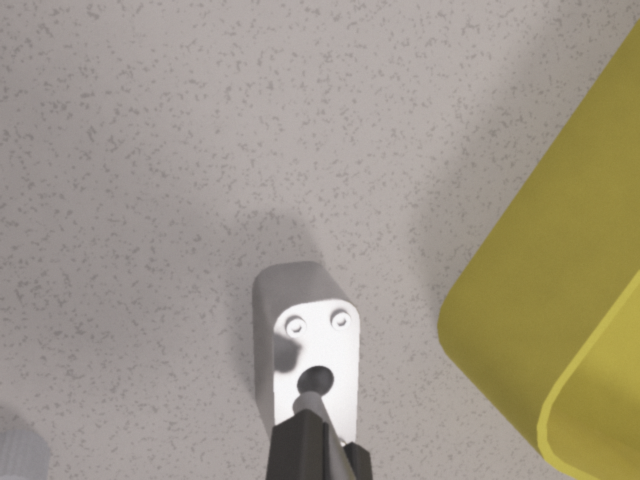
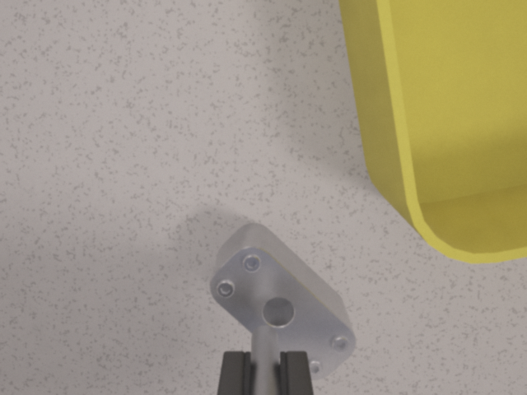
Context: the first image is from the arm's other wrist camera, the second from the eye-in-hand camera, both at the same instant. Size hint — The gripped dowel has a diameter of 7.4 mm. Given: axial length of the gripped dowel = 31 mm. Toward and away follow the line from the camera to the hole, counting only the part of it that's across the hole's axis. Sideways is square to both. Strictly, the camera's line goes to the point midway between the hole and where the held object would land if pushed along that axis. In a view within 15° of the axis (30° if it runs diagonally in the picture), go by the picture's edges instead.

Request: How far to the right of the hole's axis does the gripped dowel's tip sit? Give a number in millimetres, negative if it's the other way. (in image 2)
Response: -4.1
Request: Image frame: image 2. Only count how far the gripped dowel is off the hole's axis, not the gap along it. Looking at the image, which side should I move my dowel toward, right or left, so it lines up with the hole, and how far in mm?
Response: Right, 4.1 mm
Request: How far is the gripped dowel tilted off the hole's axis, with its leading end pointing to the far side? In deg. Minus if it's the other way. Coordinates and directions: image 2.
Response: -4
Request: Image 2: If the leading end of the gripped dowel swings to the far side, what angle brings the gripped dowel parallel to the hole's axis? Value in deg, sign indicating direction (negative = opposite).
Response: +4
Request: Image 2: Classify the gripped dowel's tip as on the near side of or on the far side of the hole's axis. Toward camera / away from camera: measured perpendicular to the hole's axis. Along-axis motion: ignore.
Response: far side
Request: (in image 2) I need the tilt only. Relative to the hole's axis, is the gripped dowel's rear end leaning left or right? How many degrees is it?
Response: 0°
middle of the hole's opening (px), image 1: (315, 382)
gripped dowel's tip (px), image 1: (307, 404)
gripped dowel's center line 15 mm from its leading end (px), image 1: (324, 450)
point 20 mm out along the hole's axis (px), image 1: (342, 433)
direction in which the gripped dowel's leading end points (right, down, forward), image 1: [-0.26, -0.39, 0.88]
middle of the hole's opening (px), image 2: (278, 312)
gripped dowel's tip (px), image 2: (264, 337)
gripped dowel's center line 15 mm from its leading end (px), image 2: (265, 370)
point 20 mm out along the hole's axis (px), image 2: (280, 347)
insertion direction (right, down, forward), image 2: [0.00, -0.23, 0.97]
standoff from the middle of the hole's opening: 9.4 mm
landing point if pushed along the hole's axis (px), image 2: (264, 321)
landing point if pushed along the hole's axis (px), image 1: (296, 382)
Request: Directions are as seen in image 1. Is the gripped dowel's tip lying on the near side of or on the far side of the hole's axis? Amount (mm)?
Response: near side, 2.7 mm
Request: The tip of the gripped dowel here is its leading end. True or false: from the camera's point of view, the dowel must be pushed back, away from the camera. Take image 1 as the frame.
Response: True
